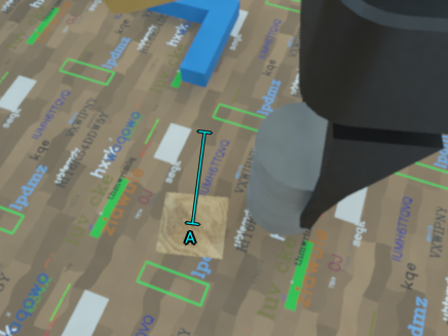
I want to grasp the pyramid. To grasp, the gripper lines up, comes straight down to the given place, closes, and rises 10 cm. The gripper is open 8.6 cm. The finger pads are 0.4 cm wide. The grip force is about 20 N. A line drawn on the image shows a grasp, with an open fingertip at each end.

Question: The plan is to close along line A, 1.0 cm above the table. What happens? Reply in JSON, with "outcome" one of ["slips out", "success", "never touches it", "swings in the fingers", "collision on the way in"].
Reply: {"outcome": "collision on the way in"}
